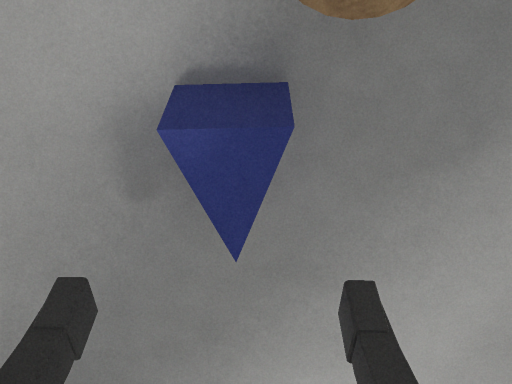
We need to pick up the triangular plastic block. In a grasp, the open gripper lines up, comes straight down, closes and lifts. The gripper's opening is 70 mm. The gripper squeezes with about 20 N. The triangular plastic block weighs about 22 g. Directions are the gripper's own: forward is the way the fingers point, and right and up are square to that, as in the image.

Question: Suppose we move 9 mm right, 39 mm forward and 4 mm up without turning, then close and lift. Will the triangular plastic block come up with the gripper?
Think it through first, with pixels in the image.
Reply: Open fingertips: [150, 201] and [349, 204]
Their height above the table: 7 mm
Way in: clear.
The fingers overlap it by 22 mm from their tips.
Width at the pads: 9 mm
Once gripped, the pads press on it about 20° from head-on.
Weight: about 22 g
Center of mass: [232, 152], 25 mm horizontally from the middle of where it's gripped
The pads can hold that.
Answer: Yes.

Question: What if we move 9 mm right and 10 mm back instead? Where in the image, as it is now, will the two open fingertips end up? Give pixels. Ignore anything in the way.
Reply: [114, 324] and [378, 327]

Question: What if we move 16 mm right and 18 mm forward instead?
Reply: [163, 251] and [383, 254]
